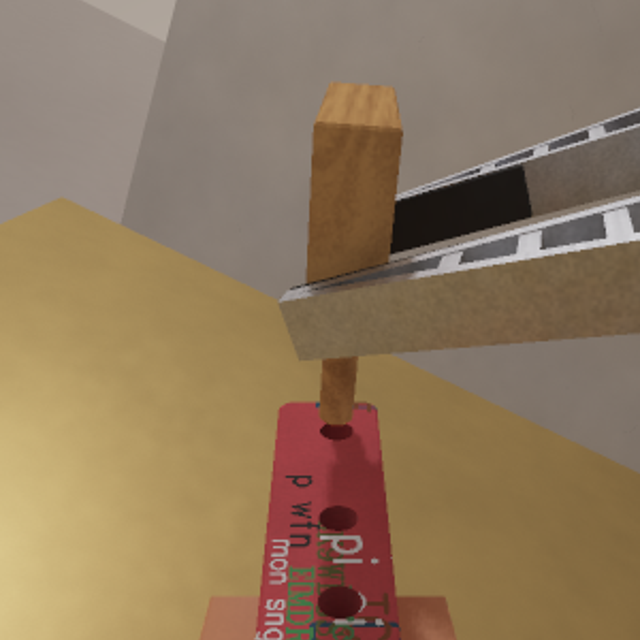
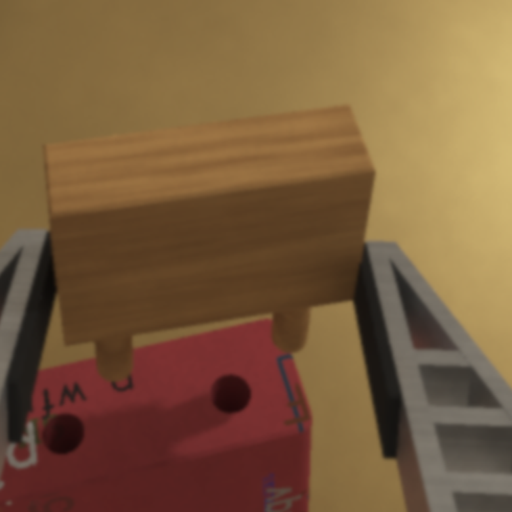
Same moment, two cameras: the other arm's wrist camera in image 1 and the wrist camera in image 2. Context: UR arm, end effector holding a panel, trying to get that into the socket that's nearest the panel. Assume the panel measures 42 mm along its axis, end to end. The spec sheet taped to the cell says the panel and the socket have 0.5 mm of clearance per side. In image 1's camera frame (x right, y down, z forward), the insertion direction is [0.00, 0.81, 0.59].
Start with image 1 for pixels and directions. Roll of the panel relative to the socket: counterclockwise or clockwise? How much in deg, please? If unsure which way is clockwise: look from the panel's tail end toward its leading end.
3° clockwise

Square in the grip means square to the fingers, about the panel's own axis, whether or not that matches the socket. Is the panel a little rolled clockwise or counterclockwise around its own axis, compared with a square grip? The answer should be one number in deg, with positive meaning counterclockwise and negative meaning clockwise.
12

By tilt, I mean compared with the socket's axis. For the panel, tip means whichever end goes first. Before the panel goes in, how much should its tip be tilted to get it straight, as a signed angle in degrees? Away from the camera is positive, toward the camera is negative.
+2°

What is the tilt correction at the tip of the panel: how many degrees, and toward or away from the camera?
2° away from the camera

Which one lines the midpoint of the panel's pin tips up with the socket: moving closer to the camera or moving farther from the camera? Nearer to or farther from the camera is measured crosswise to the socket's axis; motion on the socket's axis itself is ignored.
closer

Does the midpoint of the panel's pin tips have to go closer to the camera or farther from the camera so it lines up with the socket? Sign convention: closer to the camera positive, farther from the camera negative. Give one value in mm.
9

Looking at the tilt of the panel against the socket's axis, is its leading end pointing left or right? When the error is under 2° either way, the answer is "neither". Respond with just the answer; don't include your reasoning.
left

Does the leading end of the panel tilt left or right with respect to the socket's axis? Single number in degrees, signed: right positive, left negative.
-4

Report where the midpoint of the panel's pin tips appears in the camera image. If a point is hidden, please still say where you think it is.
(338, 382)

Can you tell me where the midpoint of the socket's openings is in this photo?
(337, 471)

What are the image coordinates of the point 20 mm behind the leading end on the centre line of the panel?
(347, 264)

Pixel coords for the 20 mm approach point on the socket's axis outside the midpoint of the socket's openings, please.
(338, 363)

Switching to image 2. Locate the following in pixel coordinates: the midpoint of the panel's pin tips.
(203, 352)

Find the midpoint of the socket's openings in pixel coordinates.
(148, 413)

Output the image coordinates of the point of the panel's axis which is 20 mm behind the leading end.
(204, 268)

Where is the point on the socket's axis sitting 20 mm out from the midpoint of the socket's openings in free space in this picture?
(138, 330)

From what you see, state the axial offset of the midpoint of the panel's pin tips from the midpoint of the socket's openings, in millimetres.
12

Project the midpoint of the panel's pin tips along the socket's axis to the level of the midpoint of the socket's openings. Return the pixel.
(205, 400)

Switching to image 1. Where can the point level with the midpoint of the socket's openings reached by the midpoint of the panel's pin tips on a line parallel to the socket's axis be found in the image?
(337, 442)

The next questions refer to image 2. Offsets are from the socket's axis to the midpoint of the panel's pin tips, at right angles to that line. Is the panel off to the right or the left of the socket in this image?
The right
